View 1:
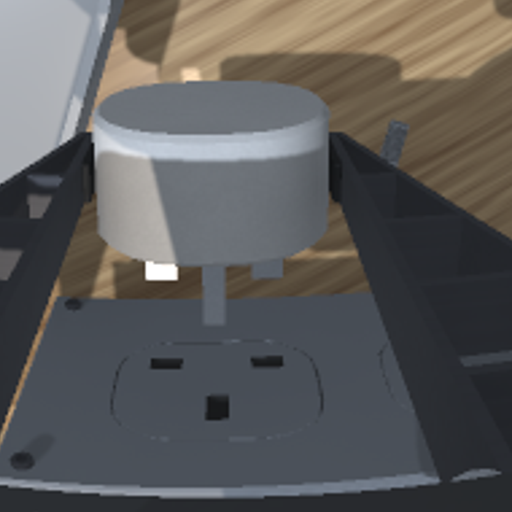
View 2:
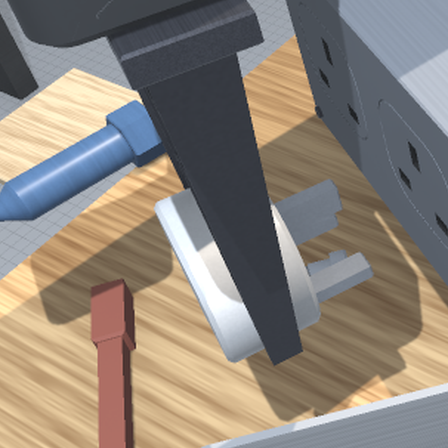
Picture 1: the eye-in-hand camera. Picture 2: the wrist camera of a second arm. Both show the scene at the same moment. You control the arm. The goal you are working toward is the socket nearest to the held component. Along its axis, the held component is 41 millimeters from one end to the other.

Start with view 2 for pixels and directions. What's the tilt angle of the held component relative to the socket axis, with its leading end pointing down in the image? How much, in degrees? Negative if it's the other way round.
0

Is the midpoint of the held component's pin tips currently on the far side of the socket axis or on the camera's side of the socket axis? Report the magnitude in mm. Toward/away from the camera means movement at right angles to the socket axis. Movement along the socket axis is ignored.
0.0 mm

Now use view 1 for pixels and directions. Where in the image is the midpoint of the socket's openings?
[217, 387]

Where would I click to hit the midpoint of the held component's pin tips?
[214, 298]

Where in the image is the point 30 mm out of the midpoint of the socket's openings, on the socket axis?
[214, 265]

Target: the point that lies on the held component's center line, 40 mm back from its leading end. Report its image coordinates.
[210, 110]

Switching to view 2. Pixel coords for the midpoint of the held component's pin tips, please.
[343, 213]

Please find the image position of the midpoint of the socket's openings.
[418, 177]

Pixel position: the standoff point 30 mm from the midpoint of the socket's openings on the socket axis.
[315, 225]

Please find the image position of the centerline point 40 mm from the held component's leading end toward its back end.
[195, 282]

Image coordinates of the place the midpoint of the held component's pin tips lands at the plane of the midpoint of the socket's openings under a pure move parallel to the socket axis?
[418, 178]

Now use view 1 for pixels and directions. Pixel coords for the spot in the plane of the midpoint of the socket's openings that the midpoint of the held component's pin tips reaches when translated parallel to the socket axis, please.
[216, 386]
